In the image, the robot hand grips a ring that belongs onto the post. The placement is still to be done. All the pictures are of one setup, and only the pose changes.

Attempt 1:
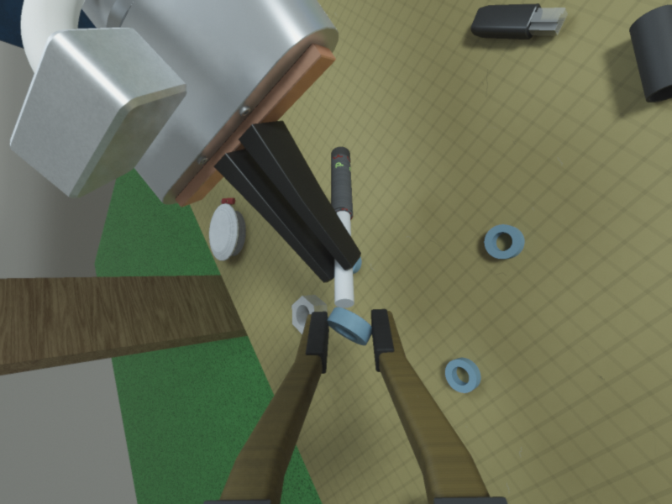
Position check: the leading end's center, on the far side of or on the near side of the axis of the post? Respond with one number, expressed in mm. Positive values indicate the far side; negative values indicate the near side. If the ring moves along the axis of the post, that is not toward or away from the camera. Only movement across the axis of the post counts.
2.0
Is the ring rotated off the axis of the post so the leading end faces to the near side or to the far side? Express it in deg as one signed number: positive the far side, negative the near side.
-9
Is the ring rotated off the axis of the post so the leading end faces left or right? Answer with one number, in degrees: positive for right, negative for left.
31
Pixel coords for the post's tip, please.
(344, 303)
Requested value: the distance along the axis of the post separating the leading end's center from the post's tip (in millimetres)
7.5 mm

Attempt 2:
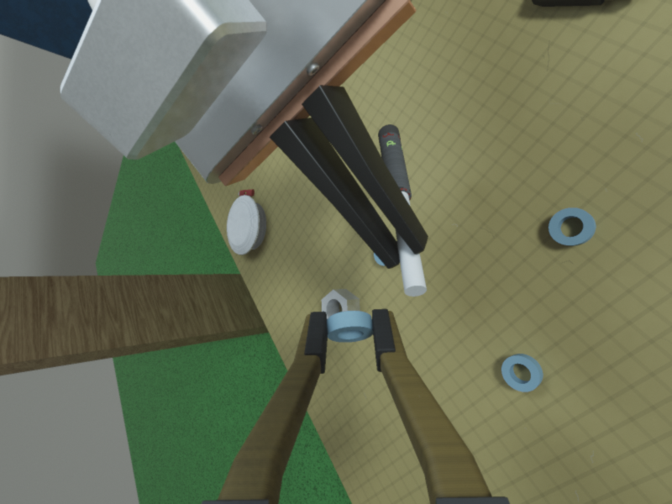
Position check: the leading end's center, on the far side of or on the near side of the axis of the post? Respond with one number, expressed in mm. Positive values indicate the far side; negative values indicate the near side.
16.4
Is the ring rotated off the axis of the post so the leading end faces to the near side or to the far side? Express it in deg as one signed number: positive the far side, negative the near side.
-4
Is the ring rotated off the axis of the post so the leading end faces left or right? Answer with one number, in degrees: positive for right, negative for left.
-3
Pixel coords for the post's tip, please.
(415, 291)
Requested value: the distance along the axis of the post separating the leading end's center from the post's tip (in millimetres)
3.1 mm

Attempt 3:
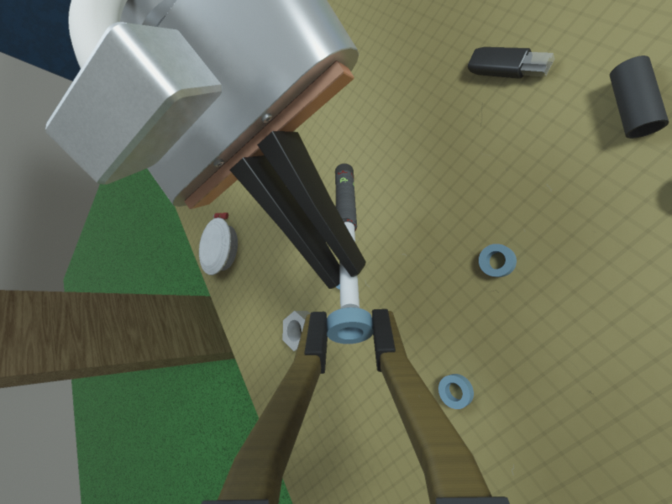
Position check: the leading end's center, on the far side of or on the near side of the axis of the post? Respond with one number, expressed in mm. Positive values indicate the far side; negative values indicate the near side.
-2.0
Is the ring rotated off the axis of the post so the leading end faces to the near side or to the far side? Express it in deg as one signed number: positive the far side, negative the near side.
0
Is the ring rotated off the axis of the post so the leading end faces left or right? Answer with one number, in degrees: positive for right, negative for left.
-2
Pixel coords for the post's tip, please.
(350, 308)
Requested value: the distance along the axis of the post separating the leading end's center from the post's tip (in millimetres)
6.7 mm

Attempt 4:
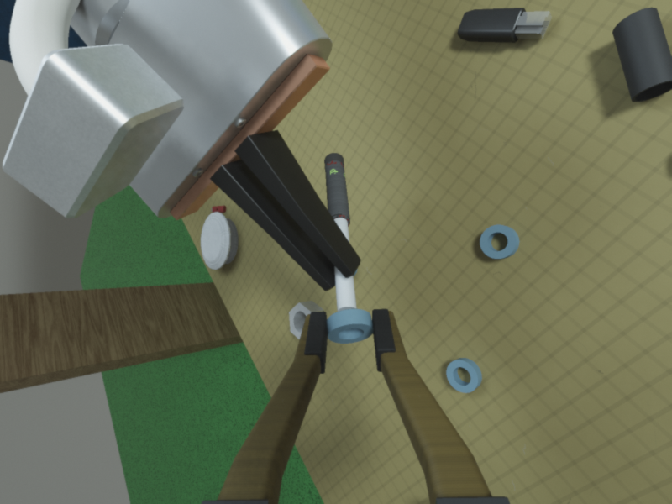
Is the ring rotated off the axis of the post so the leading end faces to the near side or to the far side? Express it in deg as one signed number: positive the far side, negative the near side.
0
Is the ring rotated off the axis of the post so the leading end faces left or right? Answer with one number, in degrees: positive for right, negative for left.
-3
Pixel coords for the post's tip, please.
(347, 311)
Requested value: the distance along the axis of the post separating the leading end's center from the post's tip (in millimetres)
4.3 mm

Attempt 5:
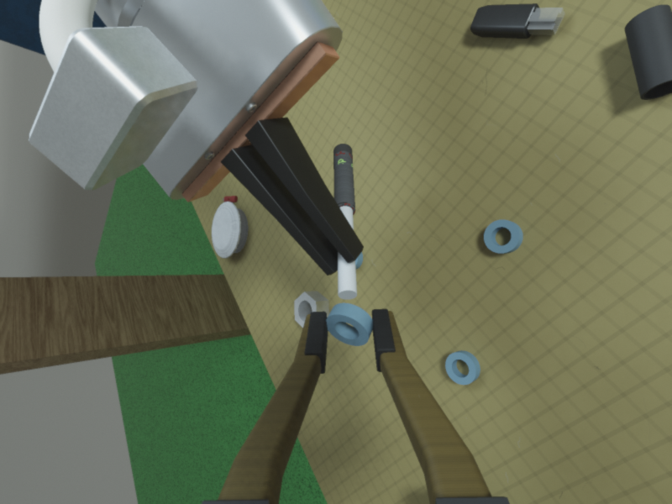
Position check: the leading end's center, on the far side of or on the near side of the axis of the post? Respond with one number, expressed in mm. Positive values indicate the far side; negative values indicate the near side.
0.2
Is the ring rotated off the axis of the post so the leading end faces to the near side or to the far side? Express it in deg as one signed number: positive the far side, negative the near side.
13
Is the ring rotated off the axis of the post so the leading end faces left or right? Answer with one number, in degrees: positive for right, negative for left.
23
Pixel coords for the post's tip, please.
(347, 295)
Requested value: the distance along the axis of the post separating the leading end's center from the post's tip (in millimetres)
12.5 mm

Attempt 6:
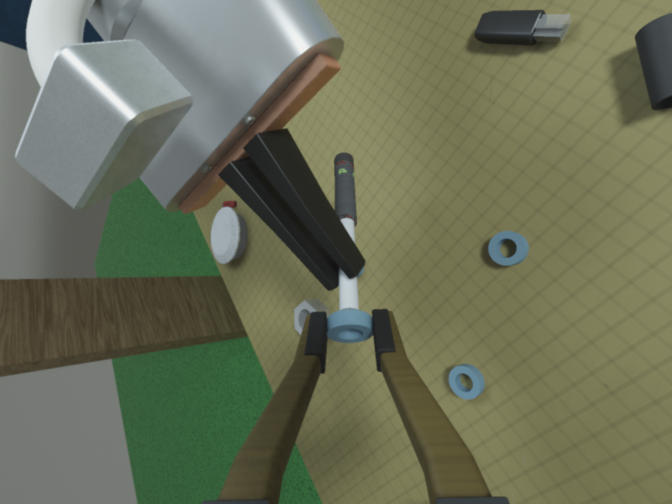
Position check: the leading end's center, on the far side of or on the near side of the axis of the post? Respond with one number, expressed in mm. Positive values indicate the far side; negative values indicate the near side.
0.0
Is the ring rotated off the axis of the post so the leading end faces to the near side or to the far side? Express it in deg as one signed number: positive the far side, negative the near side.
0
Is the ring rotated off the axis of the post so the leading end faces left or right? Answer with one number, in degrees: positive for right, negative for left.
0
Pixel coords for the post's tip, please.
(349, 312)
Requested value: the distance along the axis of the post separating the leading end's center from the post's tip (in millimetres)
3.7 mm

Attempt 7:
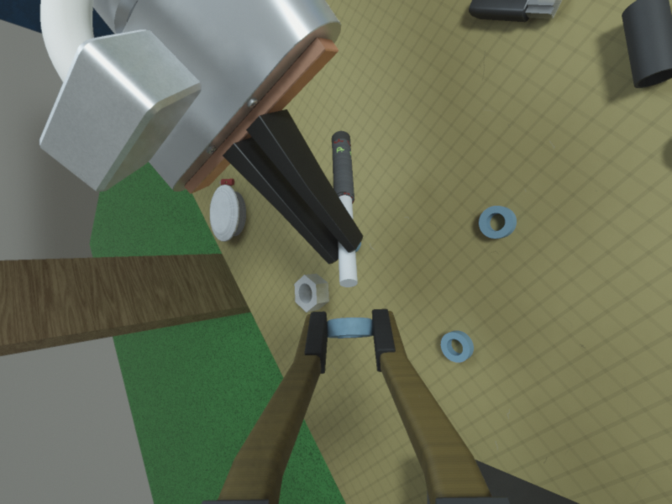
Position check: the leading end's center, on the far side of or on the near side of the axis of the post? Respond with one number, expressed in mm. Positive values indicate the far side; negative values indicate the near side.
-4.7
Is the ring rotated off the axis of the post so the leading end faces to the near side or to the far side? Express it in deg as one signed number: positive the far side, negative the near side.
-14
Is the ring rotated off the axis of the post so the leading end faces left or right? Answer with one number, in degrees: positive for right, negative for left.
1
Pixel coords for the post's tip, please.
(348, 283)
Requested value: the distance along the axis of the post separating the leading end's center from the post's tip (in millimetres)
21.9 mm

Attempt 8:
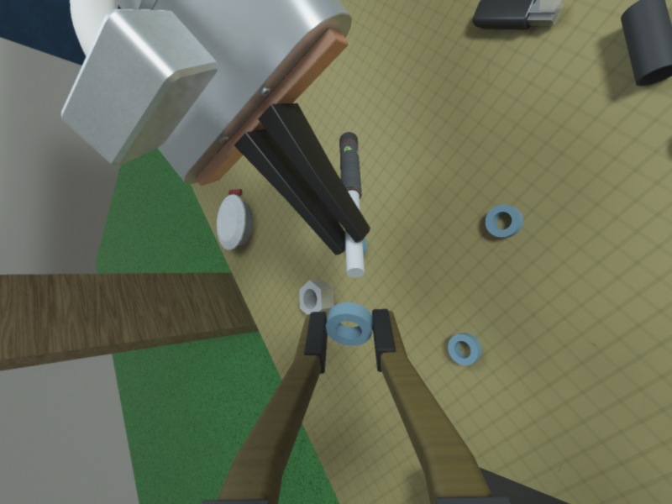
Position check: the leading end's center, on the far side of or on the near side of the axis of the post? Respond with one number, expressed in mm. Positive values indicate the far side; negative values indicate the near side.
0.2
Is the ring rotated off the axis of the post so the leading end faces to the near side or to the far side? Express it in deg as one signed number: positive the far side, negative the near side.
18
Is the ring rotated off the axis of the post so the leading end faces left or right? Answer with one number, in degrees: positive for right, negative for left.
8
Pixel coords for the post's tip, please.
(355, 272)
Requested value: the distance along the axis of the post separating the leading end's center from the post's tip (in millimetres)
25.1 mm
